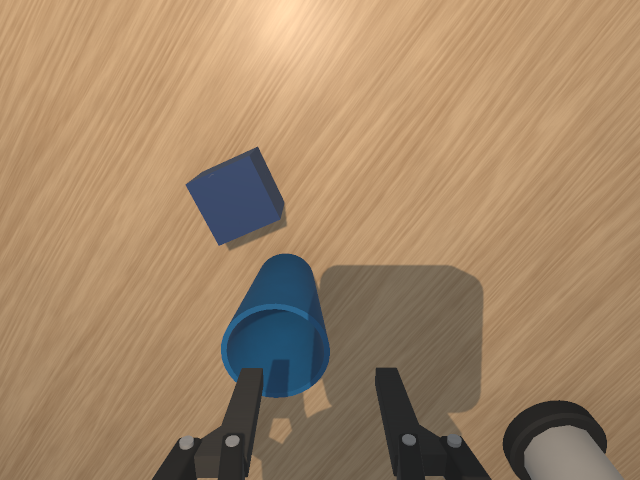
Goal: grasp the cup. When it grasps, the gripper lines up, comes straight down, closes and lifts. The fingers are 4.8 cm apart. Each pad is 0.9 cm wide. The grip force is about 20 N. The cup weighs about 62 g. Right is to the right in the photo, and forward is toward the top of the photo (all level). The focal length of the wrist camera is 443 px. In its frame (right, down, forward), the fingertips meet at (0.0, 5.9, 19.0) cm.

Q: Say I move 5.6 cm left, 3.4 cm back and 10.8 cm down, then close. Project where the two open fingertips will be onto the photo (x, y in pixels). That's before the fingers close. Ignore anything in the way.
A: (199, 321) and (270, 320)

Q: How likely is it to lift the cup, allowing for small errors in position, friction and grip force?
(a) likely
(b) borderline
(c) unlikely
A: a
